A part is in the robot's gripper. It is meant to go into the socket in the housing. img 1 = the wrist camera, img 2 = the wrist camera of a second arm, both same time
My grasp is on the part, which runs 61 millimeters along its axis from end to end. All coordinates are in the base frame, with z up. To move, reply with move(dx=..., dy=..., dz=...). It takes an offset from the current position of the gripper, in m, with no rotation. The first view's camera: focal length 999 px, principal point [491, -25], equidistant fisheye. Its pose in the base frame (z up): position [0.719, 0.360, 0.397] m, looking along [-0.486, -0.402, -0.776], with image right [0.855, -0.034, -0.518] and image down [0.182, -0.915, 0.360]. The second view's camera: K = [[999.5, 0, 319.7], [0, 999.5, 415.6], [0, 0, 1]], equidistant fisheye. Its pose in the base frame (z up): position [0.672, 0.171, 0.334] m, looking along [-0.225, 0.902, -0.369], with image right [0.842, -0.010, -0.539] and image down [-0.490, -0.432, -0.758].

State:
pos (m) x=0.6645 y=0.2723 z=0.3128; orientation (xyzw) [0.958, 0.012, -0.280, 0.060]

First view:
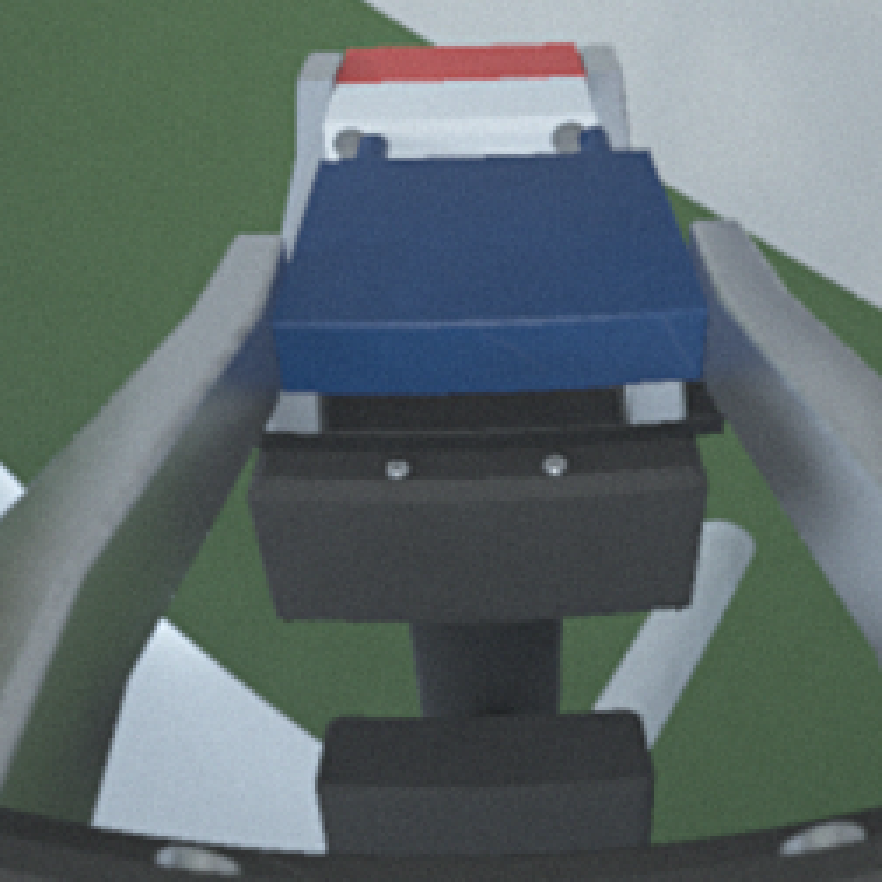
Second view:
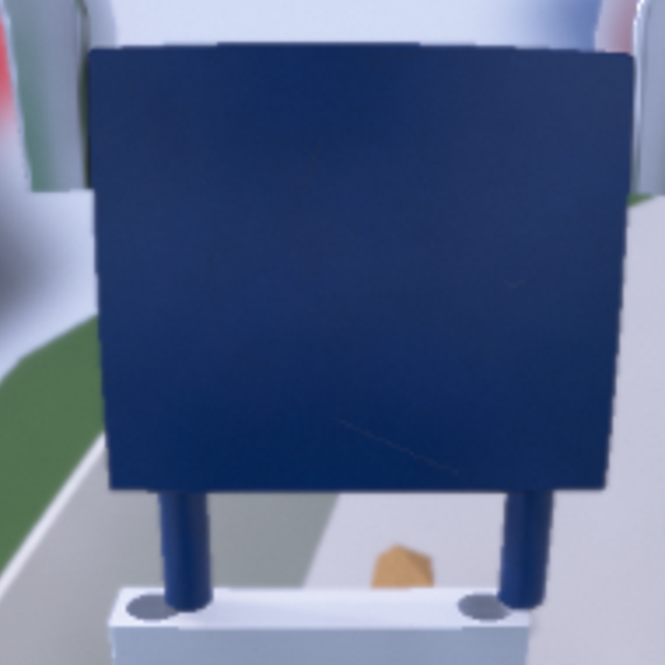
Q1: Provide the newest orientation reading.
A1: [0.958, 0.012, -0.280, 0.060]
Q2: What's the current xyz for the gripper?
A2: x=0.6645 y=0.2723 z=0.3128
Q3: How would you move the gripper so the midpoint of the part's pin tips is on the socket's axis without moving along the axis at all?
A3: move(dx=-0.0035, dy=0.0000, dz=0.0022)
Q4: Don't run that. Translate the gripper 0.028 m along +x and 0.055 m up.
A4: move(dx=0.0280, dy=0.0000, dz=0.0550)
